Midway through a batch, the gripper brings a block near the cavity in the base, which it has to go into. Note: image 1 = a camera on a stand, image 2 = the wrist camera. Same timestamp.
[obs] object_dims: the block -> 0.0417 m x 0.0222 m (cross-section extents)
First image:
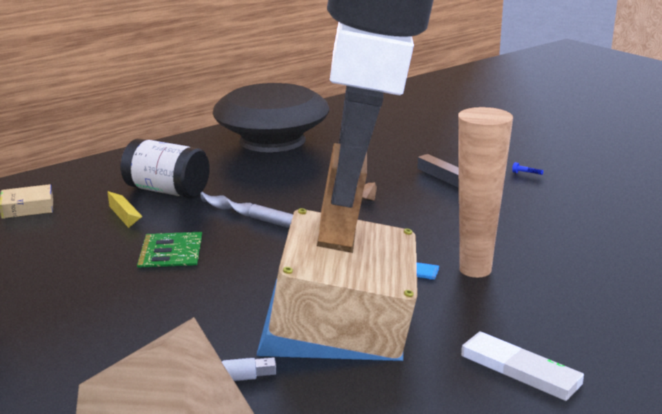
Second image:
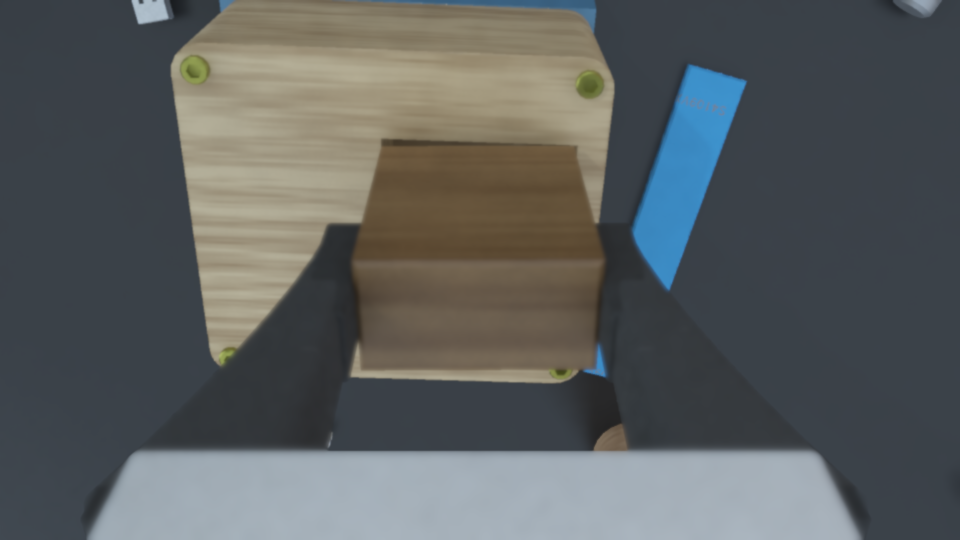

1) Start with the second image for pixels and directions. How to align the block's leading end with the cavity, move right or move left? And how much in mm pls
0.0 mm
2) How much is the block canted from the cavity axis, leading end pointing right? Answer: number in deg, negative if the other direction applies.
-0.3
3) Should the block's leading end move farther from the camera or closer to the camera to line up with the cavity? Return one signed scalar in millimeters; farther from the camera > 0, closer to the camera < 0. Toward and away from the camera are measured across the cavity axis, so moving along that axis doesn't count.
1.4
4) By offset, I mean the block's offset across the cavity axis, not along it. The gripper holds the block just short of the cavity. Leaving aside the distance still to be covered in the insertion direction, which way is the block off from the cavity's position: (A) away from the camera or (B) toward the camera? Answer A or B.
B
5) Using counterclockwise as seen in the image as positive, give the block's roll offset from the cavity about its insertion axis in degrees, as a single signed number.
2.2
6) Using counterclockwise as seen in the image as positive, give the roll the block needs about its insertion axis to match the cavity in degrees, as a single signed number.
-2.2
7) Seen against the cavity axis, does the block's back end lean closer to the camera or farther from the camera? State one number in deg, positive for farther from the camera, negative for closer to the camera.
-0.3
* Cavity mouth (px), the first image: [337, 234]
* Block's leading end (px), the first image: [335, 230]
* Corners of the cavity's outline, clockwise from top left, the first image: [322, 217], [356, 223], [353, 253], [316, 246]
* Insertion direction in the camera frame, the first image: [-0.17, 0.89, 0.43]
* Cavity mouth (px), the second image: [477, 191]
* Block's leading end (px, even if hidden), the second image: [477, 191]
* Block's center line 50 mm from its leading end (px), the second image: [478, 309]
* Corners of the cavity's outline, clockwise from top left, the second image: [380, 138], [577, 145], [568, 241], [382, 235]
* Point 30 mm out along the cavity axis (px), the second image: [477, 254]
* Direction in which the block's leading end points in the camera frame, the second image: [-0.01, -0.49, 0.87]
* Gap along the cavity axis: 2.9 mm
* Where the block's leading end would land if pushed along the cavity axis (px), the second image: [477, 186]
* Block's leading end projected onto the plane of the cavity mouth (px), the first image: [335, 234]
